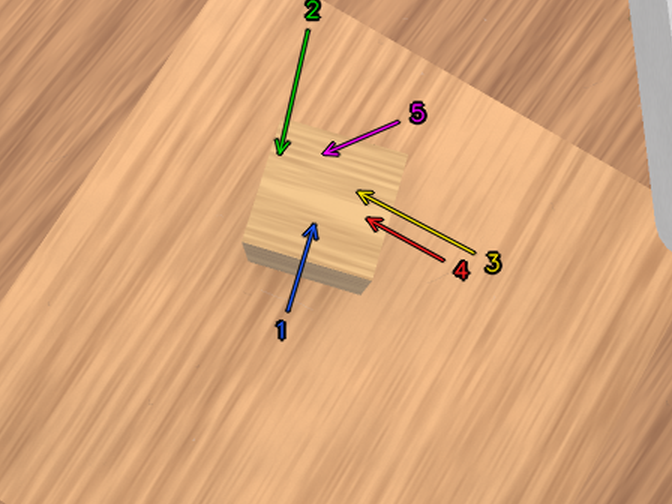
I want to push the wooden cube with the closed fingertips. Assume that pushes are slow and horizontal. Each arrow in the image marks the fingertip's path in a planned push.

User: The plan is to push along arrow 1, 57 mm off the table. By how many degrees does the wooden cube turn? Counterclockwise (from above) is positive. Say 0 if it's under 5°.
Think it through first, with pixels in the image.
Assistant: The push goes from (288, 310) to (313, 225).
In the image, it goes mostly up.
The center of mass is at (323, 211). Projected to the push's height, it's at (325, 200).
The push's line passes through the center of mass.
Pushing up, through the center of mass, slides it with almost no turn.
Answer: 0
